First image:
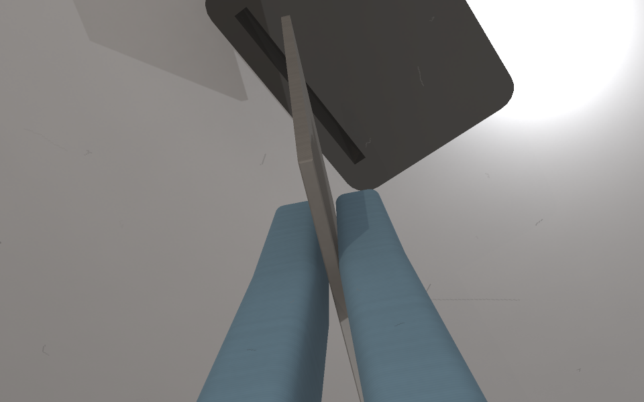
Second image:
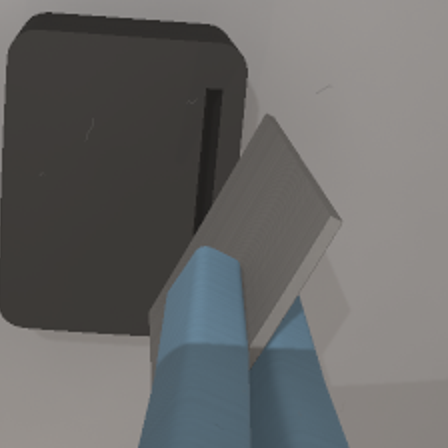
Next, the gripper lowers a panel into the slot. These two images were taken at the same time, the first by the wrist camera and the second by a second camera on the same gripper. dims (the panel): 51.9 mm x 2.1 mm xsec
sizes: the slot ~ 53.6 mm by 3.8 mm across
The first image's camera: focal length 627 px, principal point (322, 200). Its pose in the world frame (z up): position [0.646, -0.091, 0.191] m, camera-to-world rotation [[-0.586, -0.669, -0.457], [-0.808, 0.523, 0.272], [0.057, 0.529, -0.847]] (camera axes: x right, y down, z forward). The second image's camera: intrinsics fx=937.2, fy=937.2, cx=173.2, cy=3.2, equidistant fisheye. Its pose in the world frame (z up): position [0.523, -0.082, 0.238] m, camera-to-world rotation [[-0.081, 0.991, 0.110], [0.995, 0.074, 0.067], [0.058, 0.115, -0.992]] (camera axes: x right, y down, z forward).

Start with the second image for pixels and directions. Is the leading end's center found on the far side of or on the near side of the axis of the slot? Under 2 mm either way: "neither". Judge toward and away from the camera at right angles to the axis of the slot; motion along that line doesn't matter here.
neither
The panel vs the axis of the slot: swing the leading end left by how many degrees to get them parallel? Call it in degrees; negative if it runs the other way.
1
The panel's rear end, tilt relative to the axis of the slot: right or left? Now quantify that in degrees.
left, 1°
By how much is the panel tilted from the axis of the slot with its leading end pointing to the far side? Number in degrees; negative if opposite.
1
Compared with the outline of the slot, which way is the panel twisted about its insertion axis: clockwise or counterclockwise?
It's twisted clockwise.
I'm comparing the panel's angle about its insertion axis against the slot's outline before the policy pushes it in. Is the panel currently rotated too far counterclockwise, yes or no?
No.
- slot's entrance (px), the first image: (304, 91)
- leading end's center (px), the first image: (309, 116)
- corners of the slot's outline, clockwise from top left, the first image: (234, 16), (246, 6), (365, 157), (354, 164)
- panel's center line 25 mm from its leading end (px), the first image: (317, 164)
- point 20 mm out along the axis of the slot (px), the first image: (307, 123)
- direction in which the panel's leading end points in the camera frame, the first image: [-0.09, -0.53, 0.84]
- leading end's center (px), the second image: (210, 217)
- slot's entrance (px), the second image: (204, 201)
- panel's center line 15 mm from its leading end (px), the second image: (215, 240)
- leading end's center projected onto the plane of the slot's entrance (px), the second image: (204, 196)
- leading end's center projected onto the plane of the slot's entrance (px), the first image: (307, 94)
